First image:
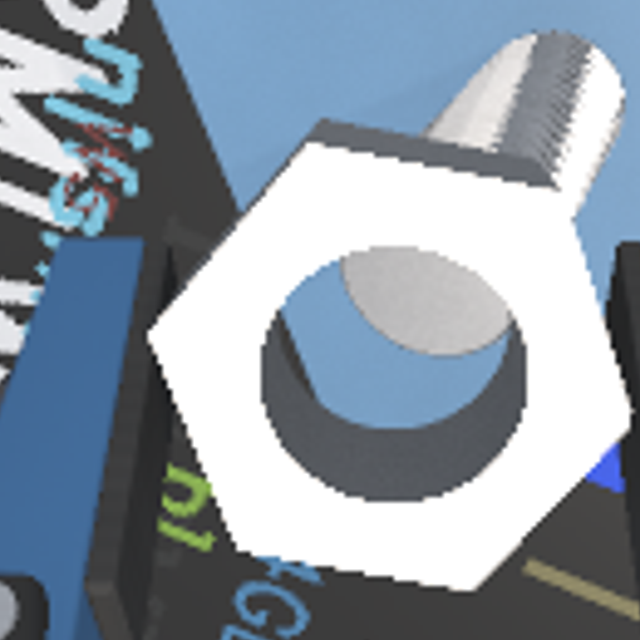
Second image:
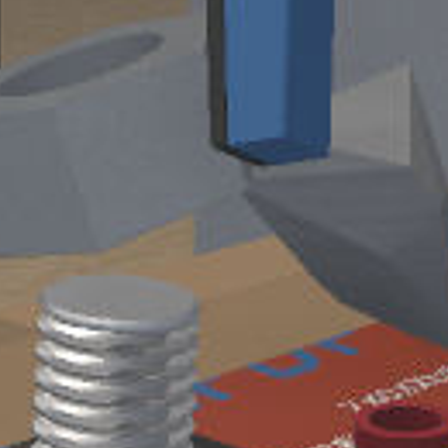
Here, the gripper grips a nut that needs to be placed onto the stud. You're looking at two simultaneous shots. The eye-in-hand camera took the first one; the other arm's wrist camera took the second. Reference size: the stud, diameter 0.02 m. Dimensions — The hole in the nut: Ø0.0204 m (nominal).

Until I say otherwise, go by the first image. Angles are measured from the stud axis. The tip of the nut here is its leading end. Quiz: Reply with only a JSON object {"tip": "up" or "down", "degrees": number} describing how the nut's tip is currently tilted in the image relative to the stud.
{"tip": "down", "degrees": 11}
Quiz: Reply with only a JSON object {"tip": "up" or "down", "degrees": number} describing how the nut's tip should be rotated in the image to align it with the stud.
{"tip": "up", "degrees": 11}
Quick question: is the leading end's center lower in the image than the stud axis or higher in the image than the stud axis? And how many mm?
0.1 mm higher
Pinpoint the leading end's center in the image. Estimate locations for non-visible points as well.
(394, 319)
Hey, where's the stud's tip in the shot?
(431, 269)
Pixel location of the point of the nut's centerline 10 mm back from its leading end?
(394, 352)
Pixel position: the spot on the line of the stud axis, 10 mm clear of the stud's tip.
(399, 312)
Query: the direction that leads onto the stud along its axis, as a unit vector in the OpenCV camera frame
[0.30, -0.43, 0.85]
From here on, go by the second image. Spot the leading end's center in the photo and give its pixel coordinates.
(124, 200)
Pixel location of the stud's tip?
(120, 296)
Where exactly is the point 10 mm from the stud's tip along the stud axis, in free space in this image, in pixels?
(124, 214)
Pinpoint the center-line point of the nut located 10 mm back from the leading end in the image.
(98, 121)
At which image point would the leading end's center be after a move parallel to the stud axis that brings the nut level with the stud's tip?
(119, 296)
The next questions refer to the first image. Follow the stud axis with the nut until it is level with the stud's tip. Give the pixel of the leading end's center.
(431, 267)
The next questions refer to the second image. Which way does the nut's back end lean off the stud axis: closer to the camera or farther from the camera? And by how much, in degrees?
1° closer
